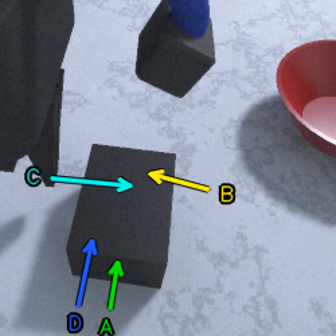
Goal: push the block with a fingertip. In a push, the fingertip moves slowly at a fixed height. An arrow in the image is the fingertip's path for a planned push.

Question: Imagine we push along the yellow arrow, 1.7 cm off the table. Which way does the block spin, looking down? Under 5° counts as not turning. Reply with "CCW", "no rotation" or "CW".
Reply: CCW
